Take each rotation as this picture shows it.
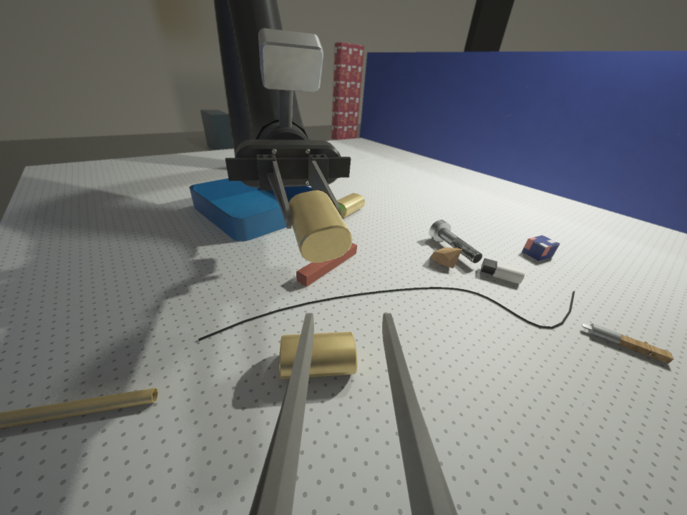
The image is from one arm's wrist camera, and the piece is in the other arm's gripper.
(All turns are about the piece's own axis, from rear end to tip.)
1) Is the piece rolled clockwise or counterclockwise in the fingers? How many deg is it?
Counterclockwise, 10°
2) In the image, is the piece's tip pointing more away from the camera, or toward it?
Toward
